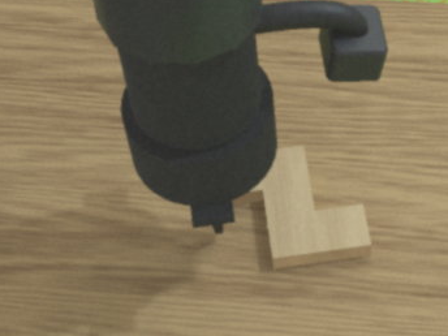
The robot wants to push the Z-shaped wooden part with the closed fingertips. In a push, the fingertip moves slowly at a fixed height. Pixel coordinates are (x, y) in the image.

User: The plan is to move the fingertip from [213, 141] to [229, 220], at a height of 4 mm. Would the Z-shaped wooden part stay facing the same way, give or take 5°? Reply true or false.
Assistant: false
